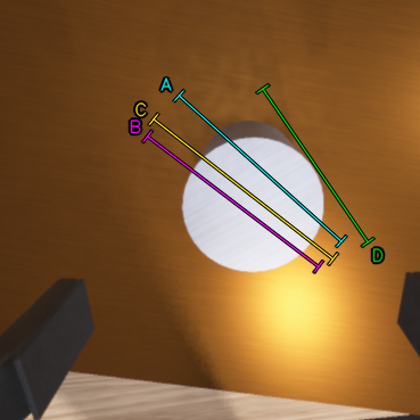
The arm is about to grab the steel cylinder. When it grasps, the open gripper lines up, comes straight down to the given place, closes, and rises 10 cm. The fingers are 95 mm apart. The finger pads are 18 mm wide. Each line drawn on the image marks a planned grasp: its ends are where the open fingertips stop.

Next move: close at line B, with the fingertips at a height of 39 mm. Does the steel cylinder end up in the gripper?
Yes.
